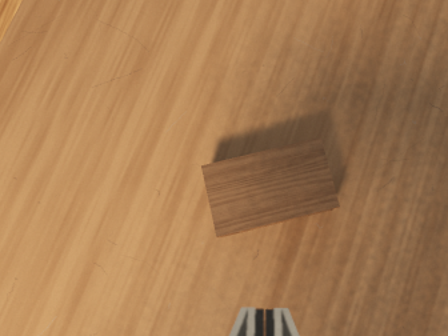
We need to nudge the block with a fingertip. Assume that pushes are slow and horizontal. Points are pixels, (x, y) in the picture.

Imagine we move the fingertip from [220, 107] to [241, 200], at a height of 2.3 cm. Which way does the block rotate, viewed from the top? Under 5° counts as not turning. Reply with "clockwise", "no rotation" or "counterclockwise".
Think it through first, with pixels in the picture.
In the picture, it goes mostly down.
The center of mass is at [269, 188].
The push's line passes left of the center of mass.
Pushing down, left of the center of mass, turns it counterclockwise.
Answer: counterclockwise
